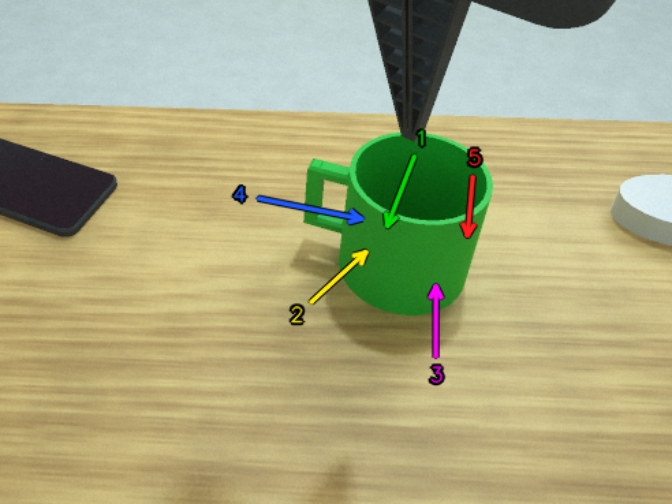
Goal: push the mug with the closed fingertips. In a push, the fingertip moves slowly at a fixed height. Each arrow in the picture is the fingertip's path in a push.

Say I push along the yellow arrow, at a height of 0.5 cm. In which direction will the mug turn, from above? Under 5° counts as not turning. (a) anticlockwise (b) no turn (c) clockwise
c
